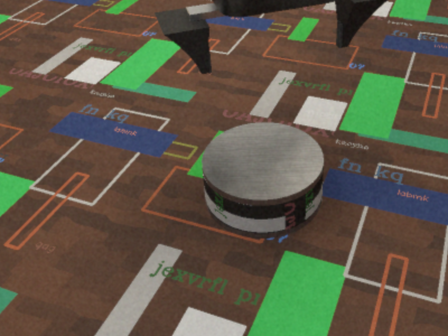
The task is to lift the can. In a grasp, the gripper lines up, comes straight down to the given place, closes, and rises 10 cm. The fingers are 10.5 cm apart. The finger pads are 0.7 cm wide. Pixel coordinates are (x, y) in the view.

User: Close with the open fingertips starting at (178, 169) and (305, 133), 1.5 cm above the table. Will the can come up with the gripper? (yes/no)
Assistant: no
